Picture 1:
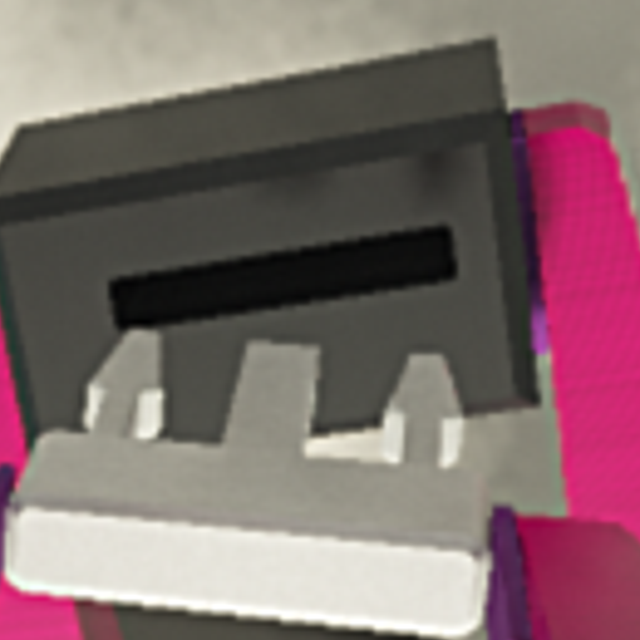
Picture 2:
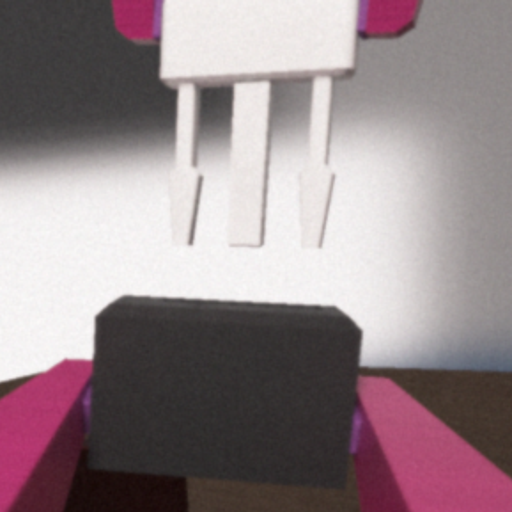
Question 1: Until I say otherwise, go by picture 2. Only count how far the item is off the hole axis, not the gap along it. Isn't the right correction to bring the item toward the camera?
No
